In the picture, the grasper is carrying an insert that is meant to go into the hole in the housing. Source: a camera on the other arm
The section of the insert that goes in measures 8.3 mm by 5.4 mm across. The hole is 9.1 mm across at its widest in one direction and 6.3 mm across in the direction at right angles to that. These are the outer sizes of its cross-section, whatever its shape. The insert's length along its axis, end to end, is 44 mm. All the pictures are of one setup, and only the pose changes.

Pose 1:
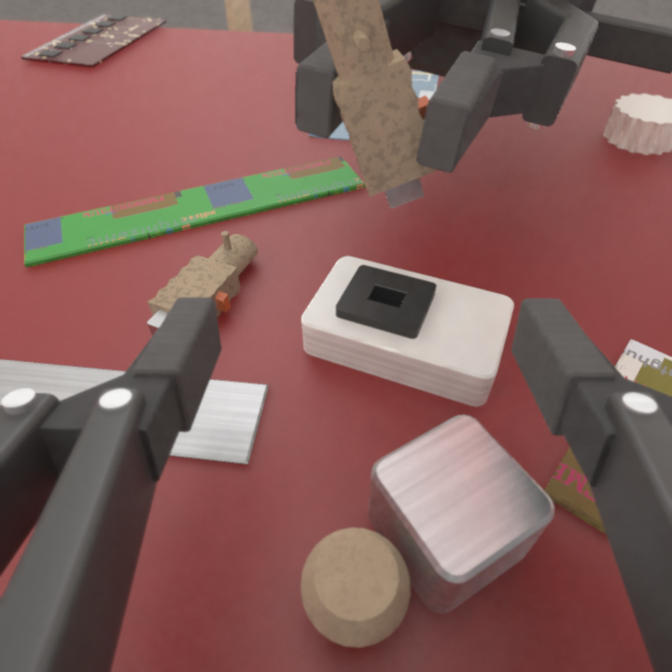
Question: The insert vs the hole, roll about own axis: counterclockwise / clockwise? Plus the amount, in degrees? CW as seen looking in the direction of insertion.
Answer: 29.6° counterclockwise
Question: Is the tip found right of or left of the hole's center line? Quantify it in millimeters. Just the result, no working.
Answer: 2.2 mm right
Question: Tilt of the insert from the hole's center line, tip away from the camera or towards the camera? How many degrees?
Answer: 2.4° towards

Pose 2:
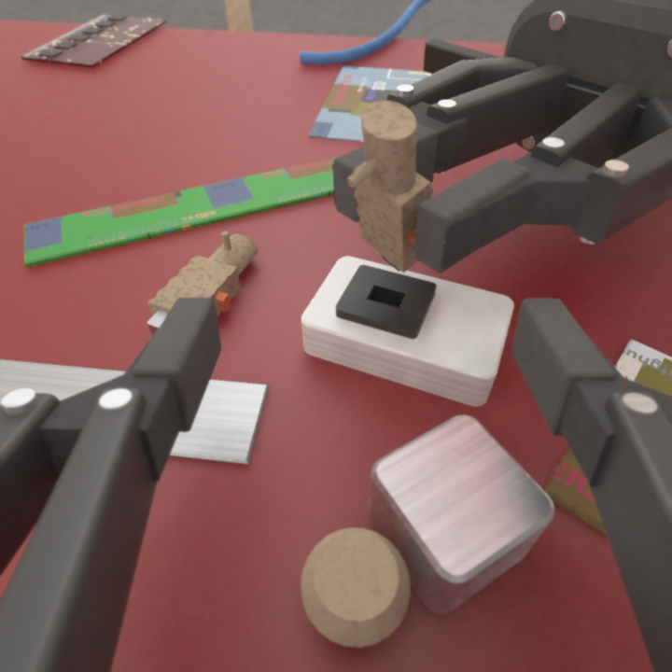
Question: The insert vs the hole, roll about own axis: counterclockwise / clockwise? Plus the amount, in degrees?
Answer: 27.1° clockwise
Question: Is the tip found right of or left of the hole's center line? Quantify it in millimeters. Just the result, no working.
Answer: 1.2 mm right
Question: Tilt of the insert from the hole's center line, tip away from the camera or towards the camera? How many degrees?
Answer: 17.5° away
